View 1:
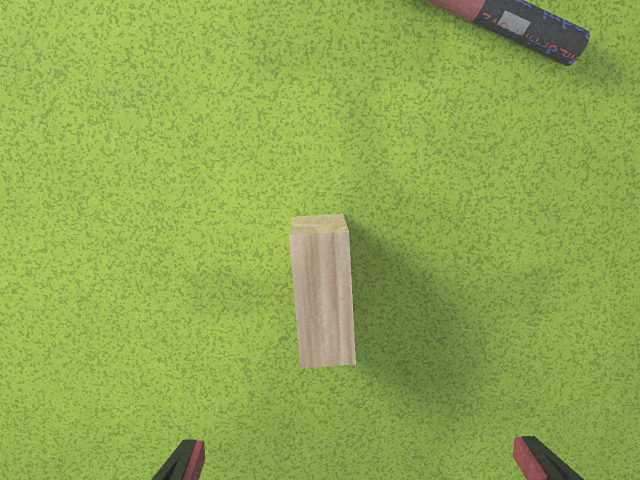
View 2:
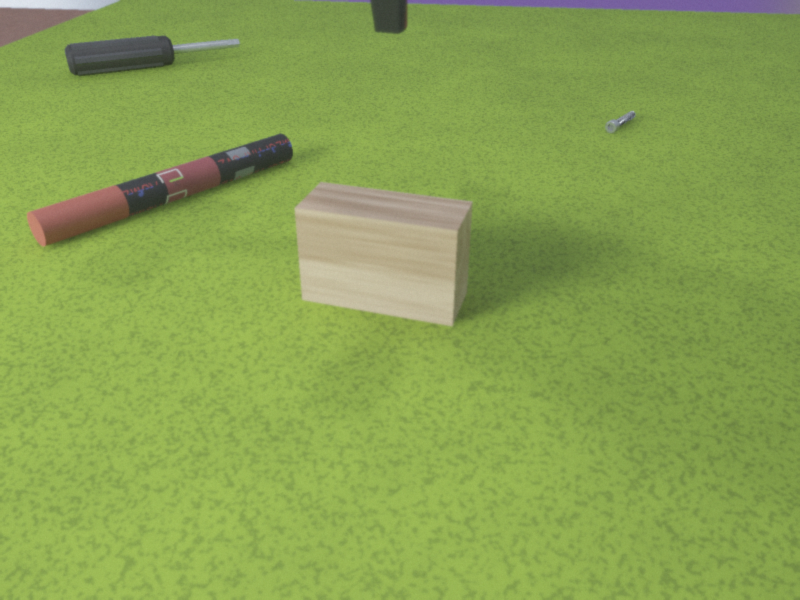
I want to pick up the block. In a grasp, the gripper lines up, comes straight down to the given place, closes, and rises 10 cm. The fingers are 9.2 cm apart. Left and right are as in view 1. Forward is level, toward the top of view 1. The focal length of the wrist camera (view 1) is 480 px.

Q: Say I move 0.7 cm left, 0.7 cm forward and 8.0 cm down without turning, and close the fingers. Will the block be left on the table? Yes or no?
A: No

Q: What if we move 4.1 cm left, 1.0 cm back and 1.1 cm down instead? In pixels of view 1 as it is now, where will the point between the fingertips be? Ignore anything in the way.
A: (231, 452)

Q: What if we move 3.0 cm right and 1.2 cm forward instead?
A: (462, 412)

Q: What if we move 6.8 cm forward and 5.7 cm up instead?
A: (405, 305)

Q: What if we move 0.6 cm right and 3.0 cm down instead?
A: (368, 391)

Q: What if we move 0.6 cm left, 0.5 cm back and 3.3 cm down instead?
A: (335, 399)

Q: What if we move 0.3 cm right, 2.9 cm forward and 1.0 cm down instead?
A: (366, 344)

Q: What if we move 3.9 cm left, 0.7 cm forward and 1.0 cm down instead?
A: (233, 409)
